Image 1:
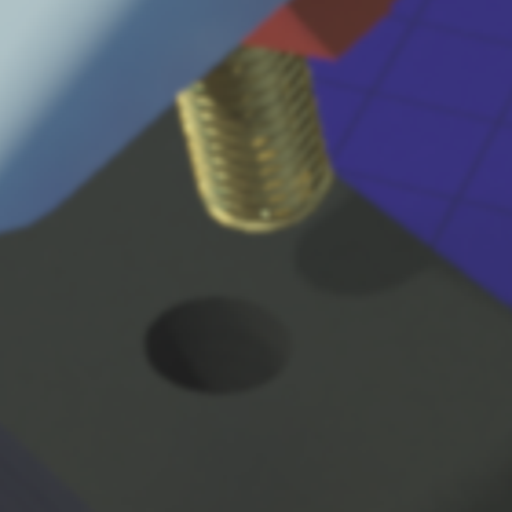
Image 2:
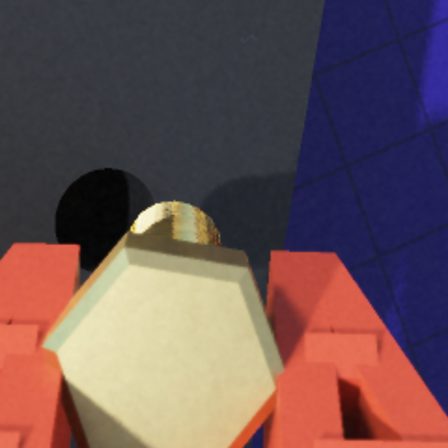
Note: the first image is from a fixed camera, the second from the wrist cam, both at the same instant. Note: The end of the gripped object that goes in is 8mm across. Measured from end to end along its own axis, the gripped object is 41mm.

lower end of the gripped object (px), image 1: (267, 184)
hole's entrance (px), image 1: (217, 344)
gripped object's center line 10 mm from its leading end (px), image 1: (241, 70)
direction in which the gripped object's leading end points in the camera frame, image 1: [0.17, 0.73, 0.66]
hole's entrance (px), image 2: (106, 220)
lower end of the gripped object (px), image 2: (173, 248)
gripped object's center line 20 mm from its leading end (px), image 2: (170, 296)
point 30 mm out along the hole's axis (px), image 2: (192, 282)
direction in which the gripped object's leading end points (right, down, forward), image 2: [-0.06, 0.07, 1.00]
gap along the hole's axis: 1.09 cm
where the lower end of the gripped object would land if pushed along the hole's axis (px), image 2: (143, 228)
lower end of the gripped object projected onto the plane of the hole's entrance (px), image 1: (264, 324)
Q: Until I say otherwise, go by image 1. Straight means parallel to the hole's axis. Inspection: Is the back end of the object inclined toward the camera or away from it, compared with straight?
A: The back end is inclined 11° toward the camera.
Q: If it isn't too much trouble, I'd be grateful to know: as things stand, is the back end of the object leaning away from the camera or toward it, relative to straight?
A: Toward
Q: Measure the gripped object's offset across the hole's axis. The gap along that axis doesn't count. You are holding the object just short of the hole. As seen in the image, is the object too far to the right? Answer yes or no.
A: Yes
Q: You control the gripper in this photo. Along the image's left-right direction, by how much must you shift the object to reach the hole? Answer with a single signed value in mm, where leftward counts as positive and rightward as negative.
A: +2.8 mm
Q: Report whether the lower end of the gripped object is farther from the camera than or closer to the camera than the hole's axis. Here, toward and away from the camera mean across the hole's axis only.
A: farther
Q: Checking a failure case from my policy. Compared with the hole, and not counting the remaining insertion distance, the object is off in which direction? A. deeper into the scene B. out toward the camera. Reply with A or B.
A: A
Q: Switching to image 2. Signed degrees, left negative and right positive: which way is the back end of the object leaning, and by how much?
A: -14°
